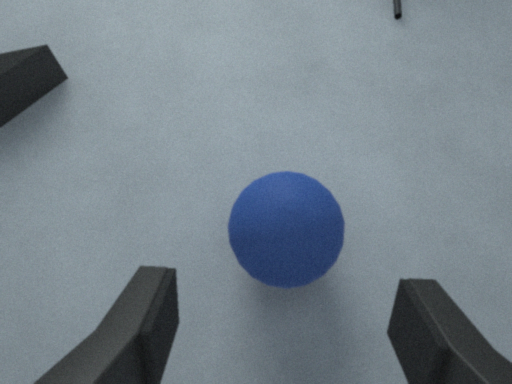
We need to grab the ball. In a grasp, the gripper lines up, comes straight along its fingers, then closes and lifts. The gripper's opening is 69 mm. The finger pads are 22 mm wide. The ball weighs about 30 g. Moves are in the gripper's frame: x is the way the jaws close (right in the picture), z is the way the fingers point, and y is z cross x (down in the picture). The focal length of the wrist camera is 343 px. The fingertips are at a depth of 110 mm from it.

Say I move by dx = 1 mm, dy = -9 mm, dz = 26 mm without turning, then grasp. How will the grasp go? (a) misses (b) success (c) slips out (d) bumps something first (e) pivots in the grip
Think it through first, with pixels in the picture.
Open fingertips: [196, 232] and [376, 240]
Their height above the table: 26 mm
Way in: clear.
The fingers overlap it by 17 mm from their tips.
Width at the pads: 43 mm
Once gripped, the pads press on it about 15° from head-on.
Weight: about 30 g
Center of mass: [285, 228]
The pads can hold that.
Answer: b
